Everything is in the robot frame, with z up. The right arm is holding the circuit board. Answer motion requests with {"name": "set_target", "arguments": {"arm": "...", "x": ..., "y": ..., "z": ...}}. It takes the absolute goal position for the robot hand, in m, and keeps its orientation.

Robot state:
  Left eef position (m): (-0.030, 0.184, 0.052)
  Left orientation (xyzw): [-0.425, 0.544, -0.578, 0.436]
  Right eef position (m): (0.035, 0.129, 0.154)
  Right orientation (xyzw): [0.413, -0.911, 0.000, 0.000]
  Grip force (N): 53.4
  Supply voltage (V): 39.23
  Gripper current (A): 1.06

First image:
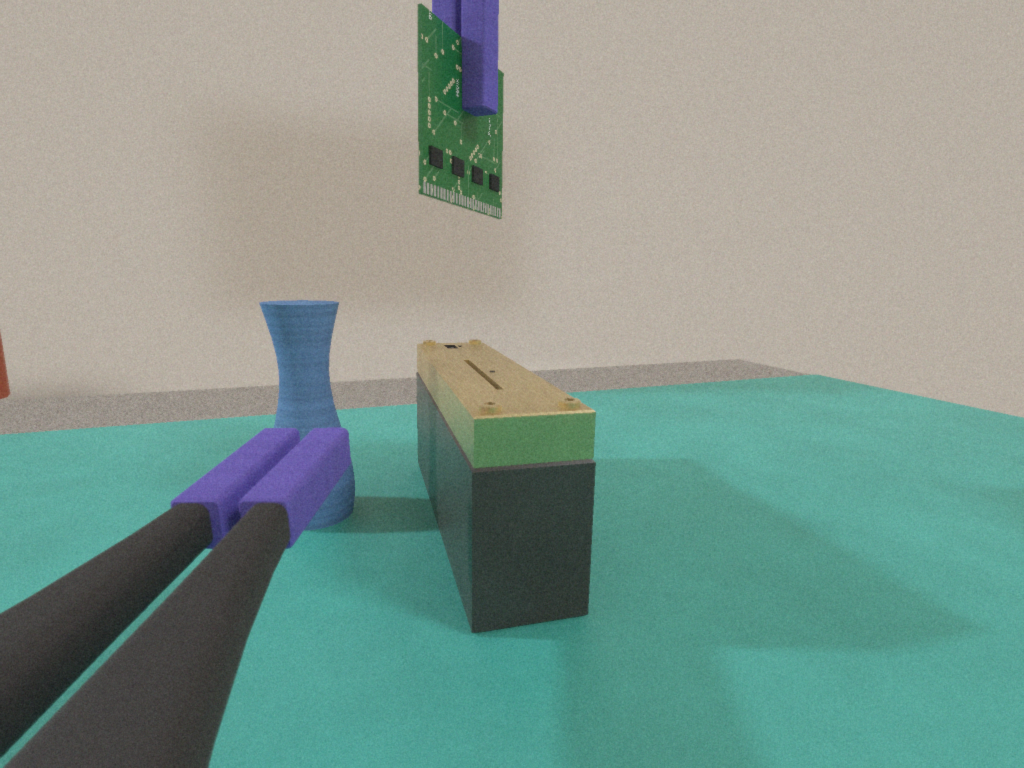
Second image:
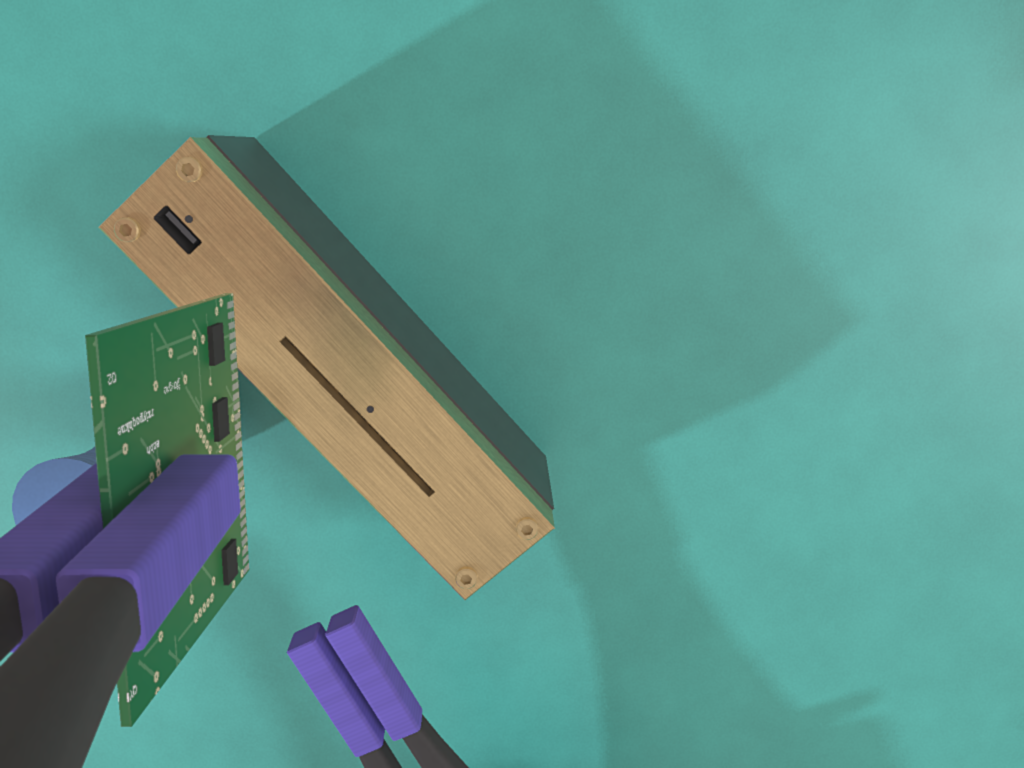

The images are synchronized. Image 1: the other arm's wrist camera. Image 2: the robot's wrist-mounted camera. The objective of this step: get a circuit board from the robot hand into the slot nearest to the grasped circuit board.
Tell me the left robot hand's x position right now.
-0.030 m
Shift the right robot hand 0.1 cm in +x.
{"name": "set_target", "arguments": {"arm": "right", "x": 0.036, "y": 0.129, "z": 0.154}}
